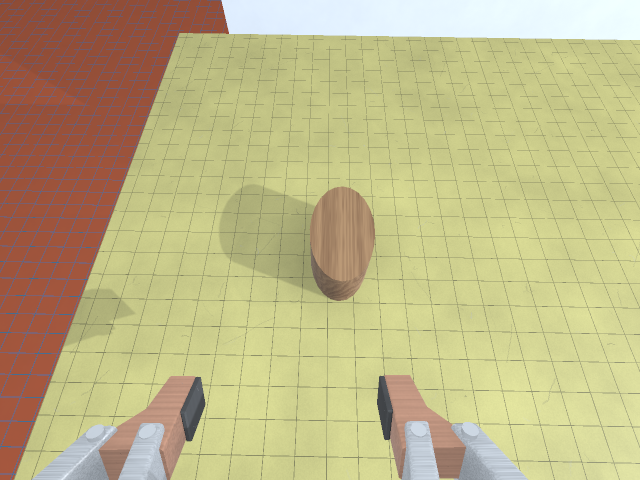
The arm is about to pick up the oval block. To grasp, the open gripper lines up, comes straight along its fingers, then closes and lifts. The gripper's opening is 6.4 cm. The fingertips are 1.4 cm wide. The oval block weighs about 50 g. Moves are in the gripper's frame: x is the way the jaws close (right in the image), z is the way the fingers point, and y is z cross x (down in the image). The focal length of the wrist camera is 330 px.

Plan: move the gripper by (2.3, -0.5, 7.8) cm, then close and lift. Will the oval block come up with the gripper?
No

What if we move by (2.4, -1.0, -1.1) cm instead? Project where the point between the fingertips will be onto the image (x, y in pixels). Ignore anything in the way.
(361, 391)

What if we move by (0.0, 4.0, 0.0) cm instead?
(294, 463)

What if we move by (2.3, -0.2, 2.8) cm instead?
(347, 334)

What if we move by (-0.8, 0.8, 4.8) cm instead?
(282, 326)

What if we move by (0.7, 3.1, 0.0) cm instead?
(310, 447)

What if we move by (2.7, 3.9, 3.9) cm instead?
(349, 387)

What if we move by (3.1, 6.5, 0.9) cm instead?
(363, 478)

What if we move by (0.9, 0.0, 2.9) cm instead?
(316, 338)
